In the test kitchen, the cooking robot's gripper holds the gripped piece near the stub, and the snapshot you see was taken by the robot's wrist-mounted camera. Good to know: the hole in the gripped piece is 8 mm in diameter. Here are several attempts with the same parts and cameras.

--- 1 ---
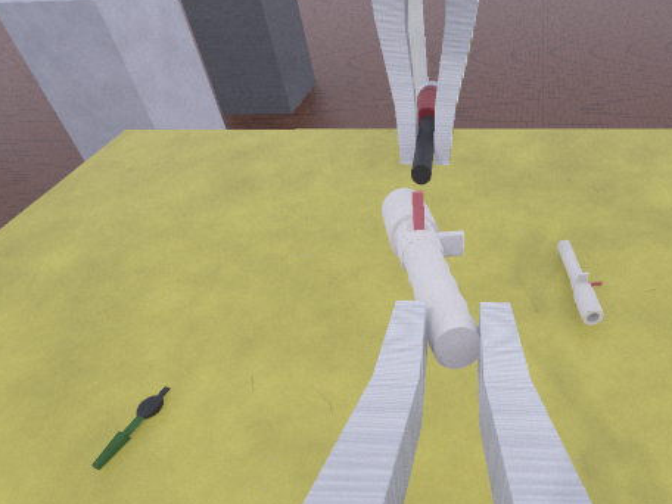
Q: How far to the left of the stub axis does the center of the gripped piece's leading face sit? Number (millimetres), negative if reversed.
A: +3.8
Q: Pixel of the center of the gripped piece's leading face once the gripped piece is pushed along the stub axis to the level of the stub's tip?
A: (410, 173)

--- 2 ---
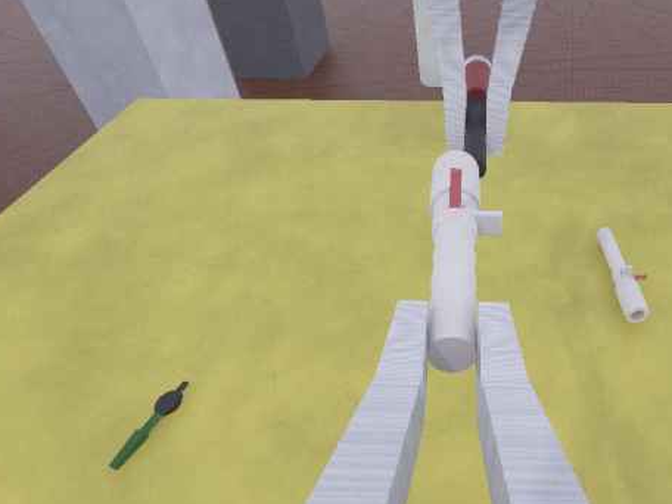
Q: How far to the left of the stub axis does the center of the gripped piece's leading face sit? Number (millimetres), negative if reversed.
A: +5.7
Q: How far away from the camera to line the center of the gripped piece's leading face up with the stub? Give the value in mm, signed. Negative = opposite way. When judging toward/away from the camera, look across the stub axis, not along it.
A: +0.5
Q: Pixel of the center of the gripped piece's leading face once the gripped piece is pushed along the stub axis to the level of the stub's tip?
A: (456, 167)

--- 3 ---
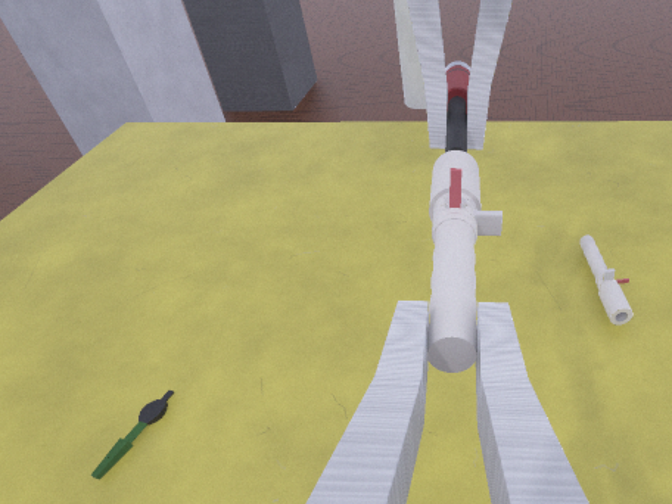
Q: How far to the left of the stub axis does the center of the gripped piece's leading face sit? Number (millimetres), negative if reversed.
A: 0.0
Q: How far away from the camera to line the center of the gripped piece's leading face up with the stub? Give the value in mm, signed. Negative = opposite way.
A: 0.0
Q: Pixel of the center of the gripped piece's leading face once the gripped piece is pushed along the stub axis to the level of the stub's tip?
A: (456, 158)

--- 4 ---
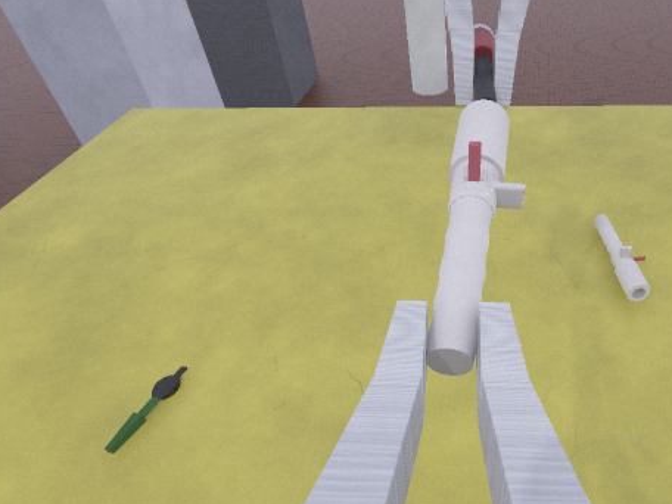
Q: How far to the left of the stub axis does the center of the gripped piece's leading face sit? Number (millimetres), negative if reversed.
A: +1.0
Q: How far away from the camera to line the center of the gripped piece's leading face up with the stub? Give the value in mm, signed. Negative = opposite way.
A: +2.8
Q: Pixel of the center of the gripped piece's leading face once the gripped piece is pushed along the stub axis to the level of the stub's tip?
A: (482, 100)

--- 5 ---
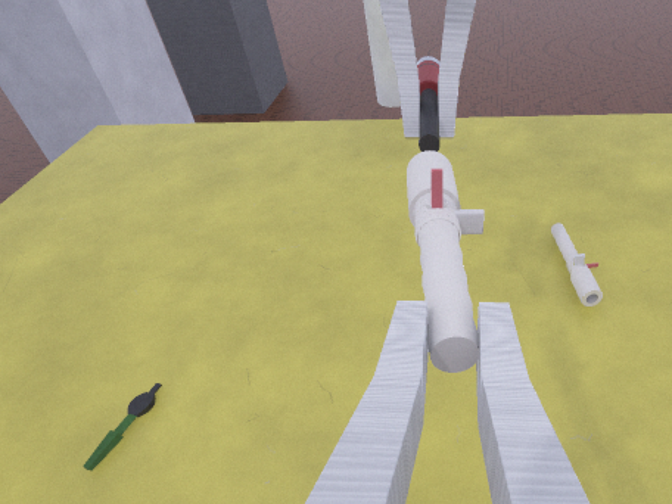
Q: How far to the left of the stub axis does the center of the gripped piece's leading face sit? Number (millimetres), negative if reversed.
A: 0.0
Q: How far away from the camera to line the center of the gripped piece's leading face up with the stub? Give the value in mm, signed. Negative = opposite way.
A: +1.7
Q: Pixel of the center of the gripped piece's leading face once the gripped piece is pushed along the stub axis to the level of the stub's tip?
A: (429, 140)

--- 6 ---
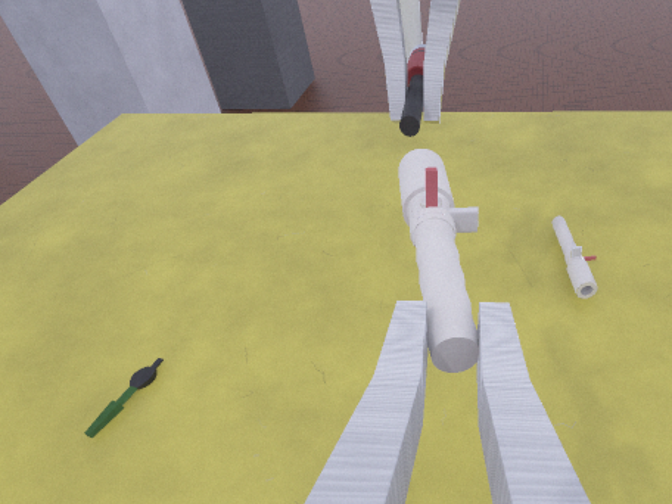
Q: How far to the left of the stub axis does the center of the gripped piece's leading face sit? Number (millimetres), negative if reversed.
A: -6.4
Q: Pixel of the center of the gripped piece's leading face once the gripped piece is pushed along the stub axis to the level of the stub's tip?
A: (427, 127)

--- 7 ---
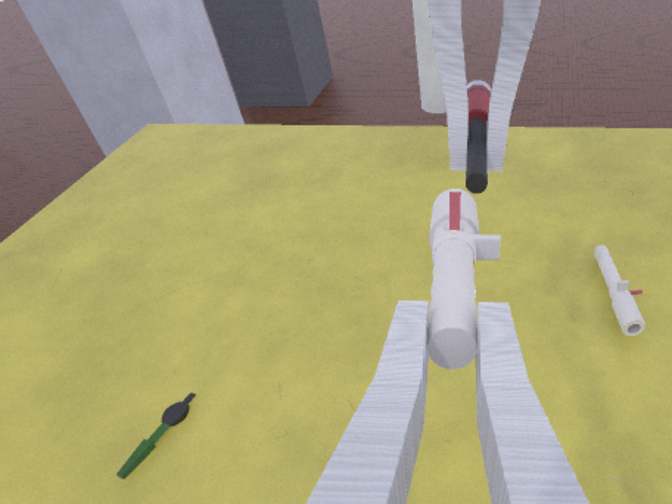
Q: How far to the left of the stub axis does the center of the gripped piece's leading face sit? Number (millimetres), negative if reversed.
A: +6.7
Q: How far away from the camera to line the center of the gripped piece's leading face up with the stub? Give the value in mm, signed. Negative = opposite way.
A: -4.0
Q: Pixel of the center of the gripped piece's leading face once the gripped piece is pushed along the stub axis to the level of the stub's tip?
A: (456, 193)

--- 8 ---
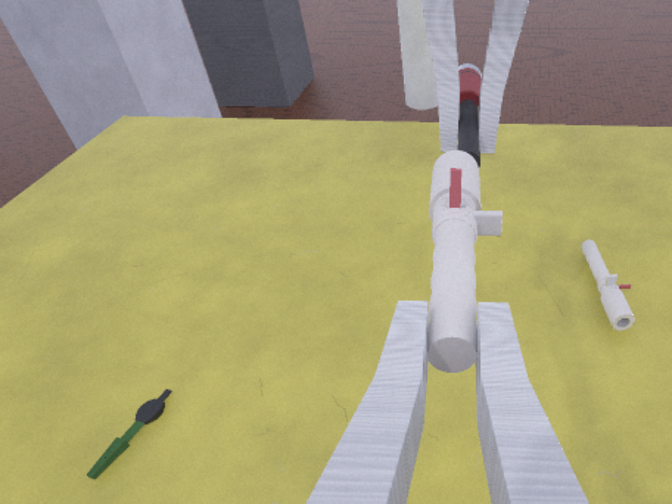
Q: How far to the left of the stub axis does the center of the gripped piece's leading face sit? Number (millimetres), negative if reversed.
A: +4.2
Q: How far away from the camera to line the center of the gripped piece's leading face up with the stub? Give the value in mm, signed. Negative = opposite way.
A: +0.4
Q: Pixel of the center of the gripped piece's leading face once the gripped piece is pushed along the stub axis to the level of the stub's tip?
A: (456, 161)
